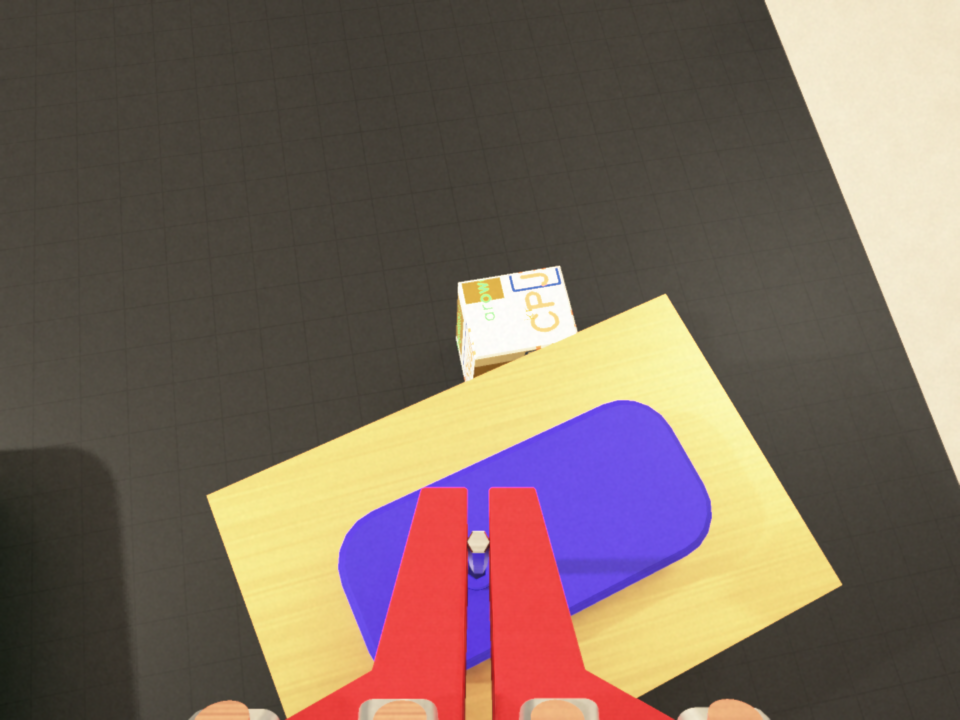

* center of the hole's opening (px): (477, 568)
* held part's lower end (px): (478, 565)
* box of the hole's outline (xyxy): [468, 558, 486, 579]
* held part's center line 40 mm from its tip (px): (478, 546)
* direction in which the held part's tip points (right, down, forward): [0.00, 0.32, 0.95]
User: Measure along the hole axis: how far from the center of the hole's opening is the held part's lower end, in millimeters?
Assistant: Can't tell exactly from nearly end-on: roughly 0 to 13 mm. A side view would help.
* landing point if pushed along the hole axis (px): (477, 567)
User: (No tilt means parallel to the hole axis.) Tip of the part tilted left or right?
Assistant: Right
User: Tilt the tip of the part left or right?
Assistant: Left
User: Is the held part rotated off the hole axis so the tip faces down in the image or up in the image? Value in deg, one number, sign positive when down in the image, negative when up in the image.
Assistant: -1
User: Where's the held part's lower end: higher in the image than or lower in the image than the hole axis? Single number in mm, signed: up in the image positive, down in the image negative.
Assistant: 0
